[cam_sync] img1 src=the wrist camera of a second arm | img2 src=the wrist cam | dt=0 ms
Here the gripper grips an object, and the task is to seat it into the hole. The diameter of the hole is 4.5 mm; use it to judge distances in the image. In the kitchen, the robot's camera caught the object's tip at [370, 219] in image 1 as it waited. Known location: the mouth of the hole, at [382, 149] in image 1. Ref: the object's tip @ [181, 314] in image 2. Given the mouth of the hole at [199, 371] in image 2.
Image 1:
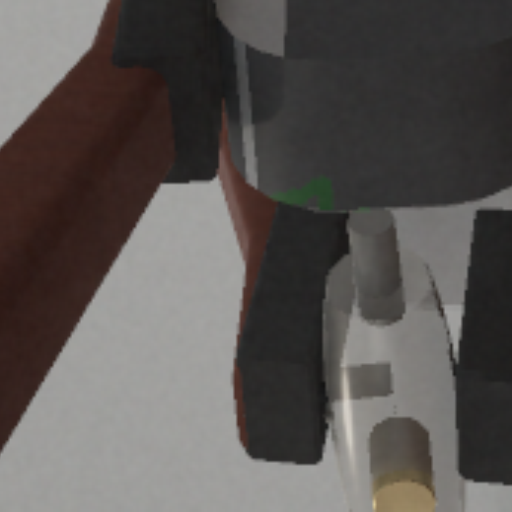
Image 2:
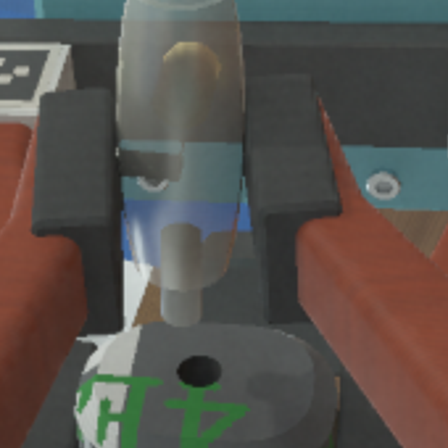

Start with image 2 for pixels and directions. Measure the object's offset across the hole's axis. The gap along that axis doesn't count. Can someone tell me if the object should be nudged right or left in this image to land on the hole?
It should be nudged right.
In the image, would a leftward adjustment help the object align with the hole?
No
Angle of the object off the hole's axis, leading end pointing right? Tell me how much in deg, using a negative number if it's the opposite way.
-3.6
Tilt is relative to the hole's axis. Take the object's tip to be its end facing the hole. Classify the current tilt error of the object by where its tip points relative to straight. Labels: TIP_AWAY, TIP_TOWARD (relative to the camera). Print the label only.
TIP_TOWARD
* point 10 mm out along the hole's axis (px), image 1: [387, 244]
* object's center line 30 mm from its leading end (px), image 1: [405, 490]
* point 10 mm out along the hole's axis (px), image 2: [193, 293]
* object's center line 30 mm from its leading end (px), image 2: [180, 46]
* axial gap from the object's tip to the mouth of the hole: 7.5 mm
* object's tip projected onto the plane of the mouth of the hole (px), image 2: [186, 372]
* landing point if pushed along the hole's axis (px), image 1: [366, 147]
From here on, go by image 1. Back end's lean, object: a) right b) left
a
